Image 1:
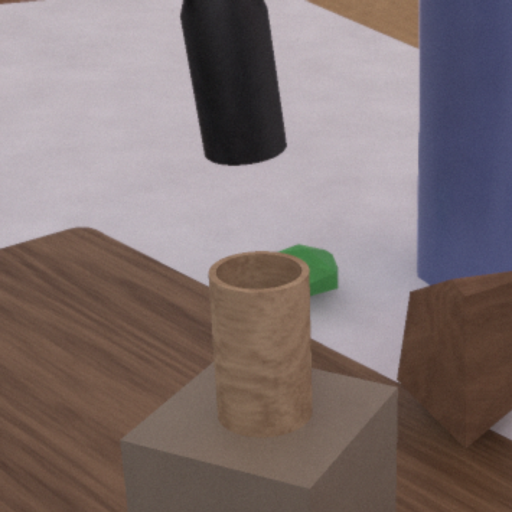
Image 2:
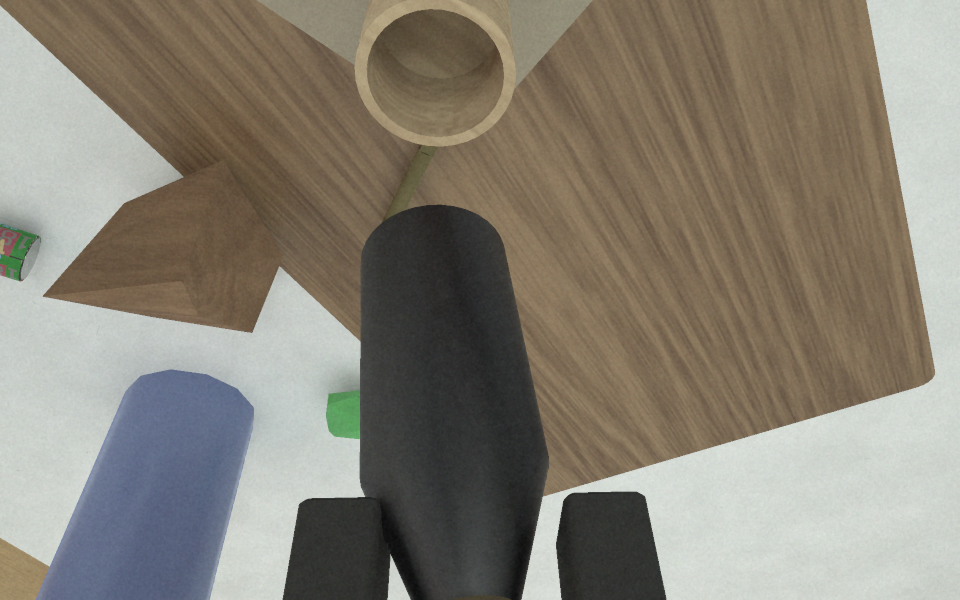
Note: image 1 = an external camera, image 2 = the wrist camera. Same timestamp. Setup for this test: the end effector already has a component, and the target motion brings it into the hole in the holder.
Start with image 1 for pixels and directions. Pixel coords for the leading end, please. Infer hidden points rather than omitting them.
[246, 151]
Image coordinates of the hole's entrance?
[259, 270]
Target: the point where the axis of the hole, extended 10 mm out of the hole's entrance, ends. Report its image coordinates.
[257, 234]
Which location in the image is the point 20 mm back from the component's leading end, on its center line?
[233, 73]
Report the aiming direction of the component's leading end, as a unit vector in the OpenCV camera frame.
[0.06, 0.87, 0.49]
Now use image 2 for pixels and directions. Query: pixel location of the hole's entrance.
[435, 77]
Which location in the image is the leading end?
[433, 259]
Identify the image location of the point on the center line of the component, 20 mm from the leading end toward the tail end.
[444, 368]
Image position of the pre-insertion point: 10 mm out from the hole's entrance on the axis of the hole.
[433, 110]
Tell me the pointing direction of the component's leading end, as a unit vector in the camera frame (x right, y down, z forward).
[-0.12, -0.71, 0.70]
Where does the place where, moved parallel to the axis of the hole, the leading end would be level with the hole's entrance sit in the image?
[439, 155]
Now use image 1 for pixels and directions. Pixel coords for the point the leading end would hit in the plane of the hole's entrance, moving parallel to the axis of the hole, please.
[250, 248]
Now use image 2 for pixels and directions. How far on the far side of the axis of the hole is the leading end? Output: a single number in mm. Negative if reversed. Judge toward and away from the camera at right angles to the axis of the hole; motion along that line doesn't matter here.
14.1
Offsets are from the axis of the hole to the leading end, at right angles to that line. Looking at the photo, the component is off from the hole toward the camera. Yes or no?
No
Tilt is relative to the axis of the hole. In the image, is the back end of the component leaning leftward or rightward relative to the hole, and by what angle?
Rightward, 6°
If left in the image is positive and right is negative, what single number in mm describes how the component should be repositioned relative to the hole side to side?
+1.4 mm
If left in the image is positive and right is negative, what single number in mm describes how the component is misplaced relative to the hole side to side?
-1.4 mm
